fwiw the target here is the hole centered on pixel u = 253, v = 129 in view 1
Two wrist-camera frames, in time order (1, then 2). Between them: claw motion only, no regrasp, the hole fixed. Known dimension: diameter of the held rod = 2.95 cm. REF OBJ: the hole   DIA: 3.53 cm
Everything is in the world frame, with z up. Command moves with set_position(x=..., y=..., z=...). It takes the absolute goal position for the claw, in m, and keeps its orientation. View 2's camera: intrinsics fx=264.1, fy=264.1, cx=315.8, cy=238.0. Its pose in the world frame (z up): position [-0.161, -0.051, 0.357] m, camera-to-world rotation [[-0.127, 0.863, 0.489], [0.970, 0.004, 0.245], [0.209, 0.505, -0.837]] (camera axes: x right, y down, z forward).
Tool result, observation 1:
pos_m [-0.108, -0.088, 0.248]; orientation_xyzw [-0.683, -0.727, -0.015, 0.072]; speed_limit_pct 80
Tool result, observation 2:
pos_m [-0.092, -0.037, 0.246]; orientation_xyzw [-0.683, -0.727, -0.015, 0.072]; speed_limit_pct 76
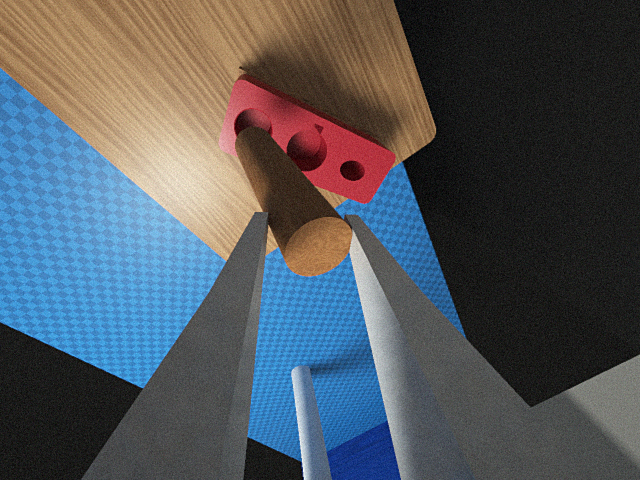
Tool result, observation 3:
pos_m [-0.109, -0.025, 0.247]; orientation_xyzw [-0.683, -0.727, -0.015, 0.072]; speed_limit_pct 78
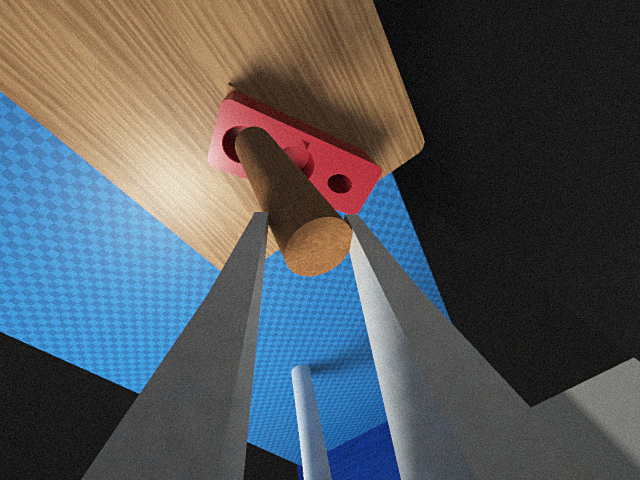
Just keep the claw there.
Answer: set_position(x=-0.109, y=-0.025, z=0.247)
